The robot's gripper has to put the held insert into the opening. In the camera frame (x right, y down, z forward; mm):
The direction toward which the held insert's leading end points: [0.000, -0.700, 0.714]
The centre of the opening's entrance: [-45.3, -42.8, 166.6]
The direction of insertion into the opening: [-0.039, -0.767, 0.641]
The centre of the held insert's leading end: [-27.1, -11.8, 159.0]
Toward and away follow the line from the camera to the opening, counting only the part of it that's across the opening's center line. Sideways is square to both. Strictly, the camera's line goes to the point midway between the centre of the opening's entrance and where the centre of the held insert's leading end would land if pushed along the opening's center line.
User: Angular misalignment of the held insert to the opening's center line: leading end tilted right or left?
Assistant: Right

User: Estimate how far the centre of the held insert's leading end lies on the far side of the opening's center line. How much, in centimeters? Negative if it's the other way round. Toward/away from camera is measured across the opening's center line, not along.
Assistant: +0.9

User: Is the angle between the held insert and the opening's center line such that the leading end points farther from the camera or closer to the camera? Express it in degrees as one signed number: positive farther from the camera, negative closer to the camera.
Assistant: +5

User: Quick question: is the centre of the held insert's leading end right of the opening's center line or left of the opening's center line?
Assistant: Right
